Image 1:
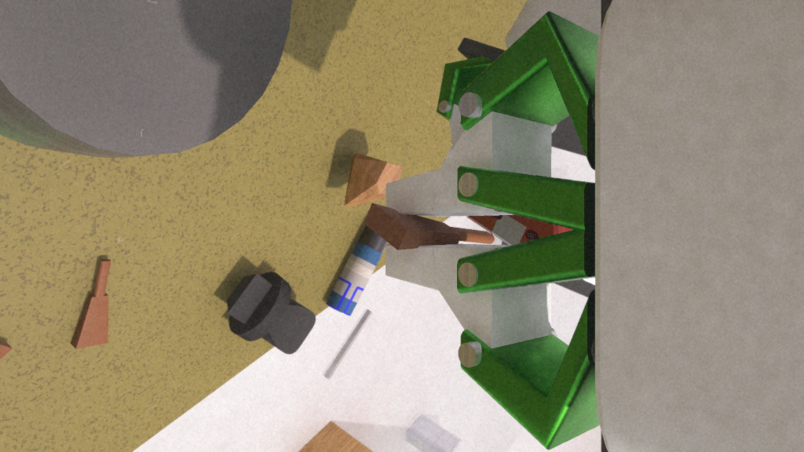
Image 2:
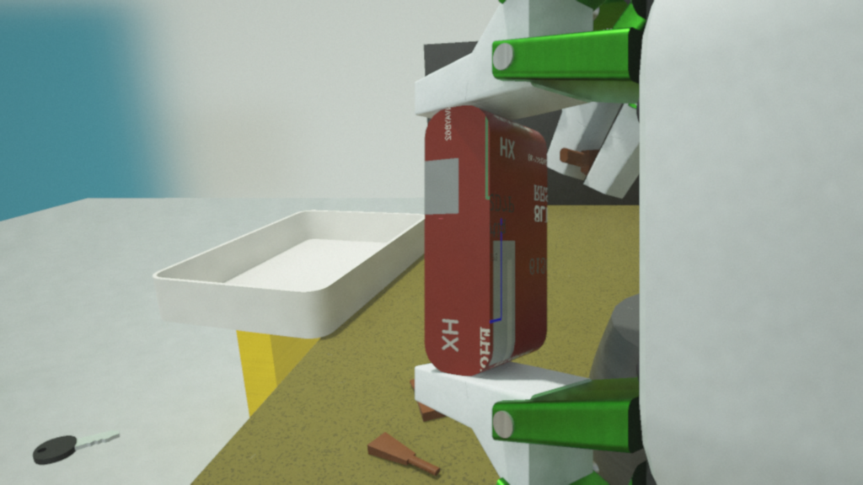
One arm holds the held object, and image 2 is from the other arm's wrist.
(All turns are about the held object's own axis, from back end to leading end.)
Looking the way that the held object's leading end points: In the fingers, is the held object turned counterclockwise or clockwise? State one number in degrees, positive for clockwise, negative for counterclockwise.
27

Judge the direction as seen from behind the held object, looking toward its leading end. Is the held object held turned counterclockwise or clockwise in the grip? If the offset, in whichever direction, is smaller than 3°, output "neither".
clockwise

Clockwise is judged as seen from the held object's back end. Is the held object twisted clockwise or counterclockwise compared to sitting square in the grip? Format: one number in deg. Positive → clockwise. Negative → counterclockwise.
27

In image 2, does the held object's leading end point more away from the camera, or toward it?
toward

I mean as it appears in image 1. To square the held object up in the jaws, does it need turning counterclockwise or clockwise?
counterclockwise
